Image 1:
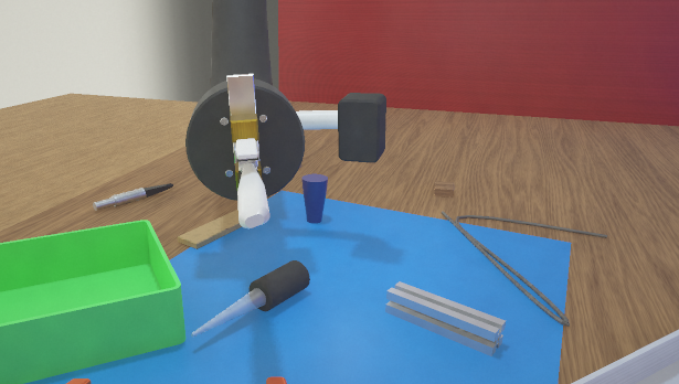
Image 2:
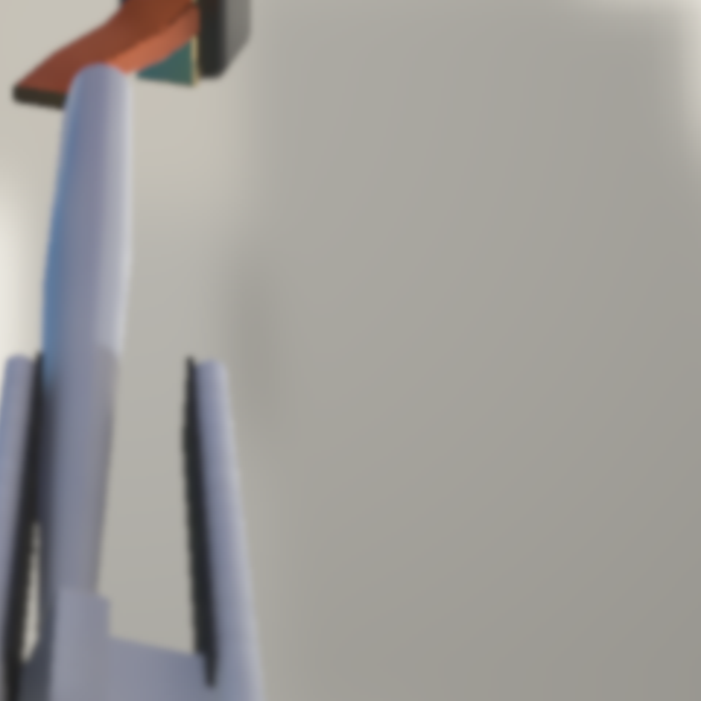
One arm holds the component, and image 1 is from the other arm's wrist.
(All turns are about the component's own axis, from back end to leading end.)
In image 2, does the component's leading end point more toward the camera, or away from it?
Away
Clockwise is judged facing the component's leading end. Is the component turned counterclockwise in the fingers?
Yes
